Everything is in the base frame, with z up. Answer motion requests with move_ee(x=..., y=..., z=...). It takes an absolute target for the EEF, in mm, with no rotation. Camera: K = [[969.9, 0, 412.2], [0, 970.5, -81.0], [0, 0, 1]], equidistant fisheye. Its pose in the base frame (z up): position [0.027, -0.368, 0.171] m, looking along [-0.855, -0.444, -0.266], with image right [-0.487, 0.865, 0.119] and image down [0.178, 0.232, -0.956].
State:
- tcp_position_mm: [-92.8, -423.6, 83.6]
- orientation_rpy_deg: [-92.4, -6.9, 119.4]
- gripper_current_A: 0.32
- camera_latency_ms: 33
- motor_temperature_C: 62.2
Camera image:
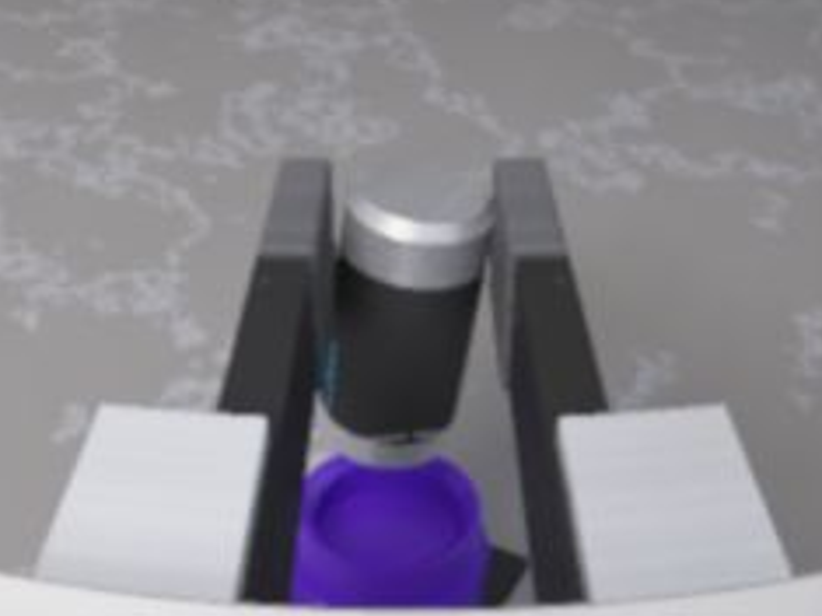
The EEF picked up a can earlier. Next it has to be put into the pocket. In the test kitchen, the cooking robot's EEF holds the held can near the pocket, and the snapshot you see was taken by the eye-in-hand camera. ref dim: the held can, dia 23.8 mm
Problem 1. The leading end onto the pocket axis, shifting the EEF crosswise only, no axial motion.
move_ee(x=-88.2, y=-419.3, z=84.0)
